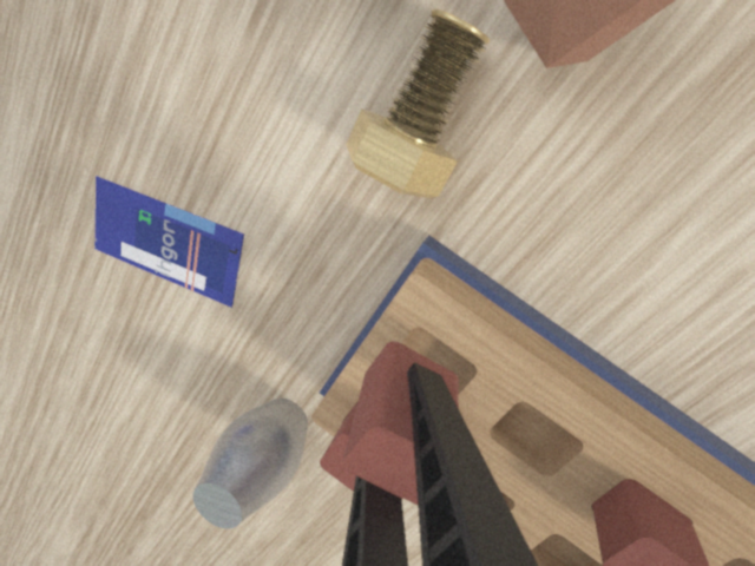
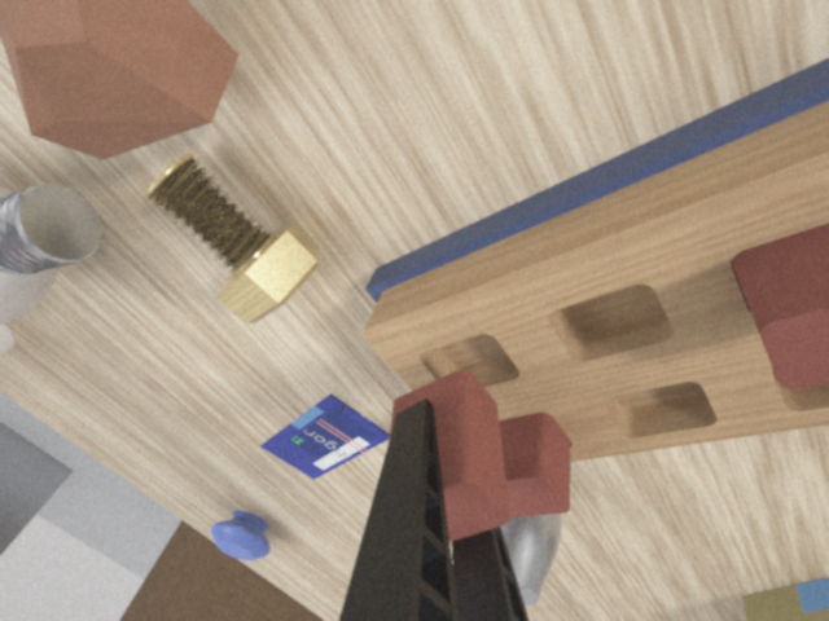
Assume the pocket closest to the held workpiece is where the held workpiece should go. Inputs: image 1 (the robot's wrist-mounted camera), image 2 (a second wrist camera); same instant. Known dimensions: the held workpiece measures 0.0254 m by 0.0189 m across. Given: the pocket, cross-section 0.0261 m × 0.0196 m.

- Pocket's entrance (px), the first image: [432, 366]
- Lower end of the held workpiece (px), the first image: [410, 377]
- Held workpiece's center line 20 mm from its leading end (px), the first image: [405, 425]
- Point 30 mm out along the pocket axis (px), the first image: [412, 419]
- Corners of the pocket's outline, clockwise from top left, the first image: [416, 323], [481, 369], [447, 406], [386, 362]
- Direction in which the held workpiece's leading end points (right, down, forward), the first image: [0.13, -0.47, 0.87]
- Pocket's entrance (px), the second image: [468, 365]
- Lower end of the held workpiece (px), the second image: [445, 404]
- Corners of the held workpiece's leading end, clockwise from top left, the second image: [389, 401], [466, 366], [501, 407], [426, 438]
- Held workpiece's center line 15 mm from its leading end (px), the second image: [444, 448]
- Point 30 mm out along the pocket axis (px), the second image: [448, 452]
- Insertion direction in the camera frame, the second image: [0.24, -0.64, 0.73]
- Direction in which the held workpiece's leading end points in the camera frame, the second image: [0.04, -0.59, 0.81]
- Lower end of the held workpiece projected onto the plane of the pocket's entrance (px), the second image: [453, 370]
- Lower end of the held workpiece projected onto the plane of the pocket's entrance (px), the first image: [419, 357]
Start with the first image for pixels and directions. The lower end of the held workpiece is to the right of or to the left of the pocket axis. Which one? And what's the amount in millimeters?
5 mm left
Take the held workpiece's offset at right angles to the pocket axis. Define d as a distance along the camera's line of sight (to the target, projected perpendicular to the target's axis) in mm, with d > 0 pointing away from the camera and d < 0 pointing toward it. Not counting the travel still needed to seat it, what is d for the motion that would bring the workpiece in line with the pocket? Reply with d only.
1
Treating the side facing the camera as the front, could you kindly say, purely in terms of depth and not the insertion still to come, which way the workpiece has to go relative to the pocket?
Toward the back
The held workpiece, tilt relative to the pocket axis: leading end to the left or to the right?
Left
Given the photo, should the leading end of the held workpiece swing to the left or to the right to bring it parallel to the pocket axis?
Right
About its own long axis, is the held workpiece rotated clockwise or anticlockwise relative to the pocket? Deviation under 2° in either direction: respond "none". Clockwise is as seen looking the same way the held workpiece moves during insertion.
none
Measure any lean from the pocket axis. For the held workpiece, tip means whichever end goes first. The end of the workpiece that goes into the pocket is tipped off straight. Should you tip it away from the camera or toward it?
away
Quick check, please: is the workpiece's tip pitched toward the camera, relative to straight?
Yes
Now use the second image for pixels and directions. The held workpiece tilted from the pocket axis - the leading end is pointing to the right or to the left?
Left
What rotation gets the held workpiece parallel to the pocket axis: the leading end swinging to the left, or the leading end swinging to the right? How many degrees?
11° right
